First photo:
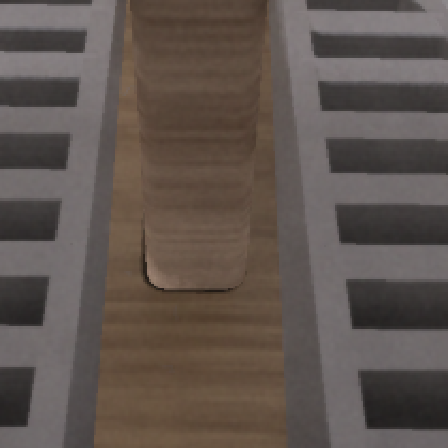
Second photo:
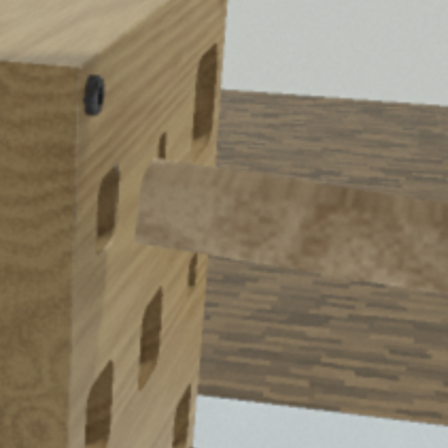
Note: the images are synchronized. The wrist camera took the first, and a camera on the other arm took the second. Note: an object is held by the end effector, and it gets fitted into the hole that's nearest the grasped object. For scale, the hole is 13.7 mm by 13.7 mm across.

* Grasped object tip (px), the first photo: (196, 236)
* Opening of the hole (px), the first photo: (193, 235)
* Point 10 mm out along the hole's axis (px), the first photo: (197, 203)
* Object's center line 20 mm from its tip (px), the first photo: (197, 152)
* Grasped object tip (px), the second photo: (144, 200)
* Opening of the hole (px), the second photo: (107, 211)
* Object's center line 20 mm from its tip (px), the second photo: (259, 218)
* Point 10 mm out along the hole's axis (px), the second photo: (163, 217)
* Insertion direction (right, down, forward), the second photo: [-0.95, -0.16, 0.28]
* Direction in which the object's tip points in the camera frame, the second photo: [-0.96, -0.19, 0.20]
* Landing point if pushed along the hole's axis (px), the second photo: (108, 196)
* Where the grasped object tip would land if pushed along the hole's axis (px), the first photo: (194, 257)
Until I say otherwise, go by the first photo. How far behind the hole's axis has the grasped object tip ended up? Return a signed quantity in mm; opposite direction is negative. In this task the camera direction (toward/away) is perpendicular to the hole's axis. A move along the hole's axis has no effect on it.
-2.8
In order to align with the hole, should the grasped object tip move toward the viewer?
No
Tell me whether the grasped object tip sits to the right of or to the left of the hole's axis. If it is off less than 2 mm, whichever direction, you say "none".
none
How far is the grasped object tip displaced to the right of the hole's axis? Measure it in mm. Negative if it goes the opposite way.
0.4
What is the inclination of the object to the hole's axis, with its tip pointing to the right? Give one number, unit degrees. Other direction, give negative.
4
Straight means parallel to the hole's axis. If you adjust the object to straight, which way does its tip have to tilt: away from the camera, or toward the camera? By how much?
Away from the camera, 3 degrees
